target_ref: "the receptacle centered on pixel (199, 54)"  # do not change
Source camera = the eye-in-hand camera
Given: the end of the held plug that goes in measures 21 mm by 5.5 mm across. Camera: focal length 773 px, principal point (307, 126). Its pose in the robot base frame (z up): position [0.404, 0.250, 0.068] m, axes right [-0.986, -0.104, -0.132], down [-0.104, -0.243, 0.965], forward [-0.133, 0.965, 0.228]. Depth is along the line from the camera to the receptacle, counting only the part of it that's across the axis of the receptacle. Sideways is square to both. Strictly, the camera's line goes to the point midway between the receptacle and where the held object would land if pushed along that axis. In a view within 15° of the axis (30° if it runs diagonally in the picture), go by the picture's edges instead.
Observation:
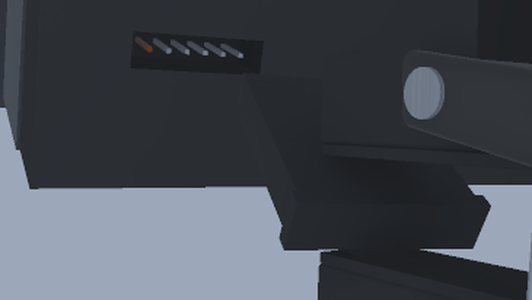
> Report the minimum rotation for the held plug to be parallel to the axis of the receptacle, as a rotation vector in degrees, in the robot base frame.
[16, -5, -4]
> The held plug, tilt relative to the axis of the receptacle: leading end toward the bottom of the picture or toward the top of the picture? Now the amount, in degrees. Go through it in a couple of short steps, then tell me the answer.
Leading end at (314, 95)
20 mm back along its center line: (365, 183)
If it were straight, that would be at (387, 136)
The difference has a component of 51.5 px toward the bottom of the picture
At about 8.91 px/mm, that's 51.5 / 8.91 = 5.8 mm
Its tail end leans asin(5.8 / 20) = 17° that way, so its leading end points toward the top of the picture
Answer: Up, 17°
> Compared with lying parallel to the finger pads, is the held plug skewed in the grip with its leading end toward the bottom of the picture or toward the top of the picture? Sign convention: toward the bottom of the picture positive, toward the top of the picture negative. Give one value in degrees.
-31
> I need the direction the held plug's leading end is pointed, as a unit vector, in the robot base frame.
[0.23, 0.93, -0.29]
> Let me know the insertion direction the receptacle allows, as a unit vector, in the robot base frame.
[0.31, 0.95, 0.00]
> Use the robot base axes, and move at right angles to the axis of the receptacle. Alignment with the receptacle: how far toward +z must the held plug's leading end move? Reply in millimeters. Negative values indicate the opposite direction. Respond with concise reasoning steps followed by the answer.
Move toward the bottom of the picture ≈ 3.4 mm, along [0.41, -0.13, 0.90]
Move away from the viewer ≈ -7.9 mm, along [-0.86, 0.27, 0.44]
z: 3.4 × 0.9 + -7.9 × 0.44 = -0.4 mm
Answer: -0.4
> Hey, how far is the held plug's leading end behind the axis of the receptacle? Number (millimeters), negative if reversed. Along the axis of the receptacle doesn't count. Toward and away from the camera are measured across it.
7.9
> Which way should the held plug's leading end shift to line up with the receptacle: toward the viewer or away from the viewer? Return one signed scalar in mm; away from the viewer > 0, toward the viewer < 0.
-7.9
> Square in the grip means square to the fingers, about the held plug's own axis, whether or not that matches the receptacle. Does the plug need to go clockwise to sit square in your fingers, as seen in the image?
No
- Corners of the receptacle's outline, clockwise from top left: (133, 31), (263, 41), (259, 75), (130, 68)
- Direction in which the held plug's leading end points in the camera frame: [-0.28, -0.53, 0.80]
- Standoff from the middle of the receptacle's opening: 25.8 mm
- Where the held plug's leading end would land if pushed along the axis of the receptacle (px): (249, 59)
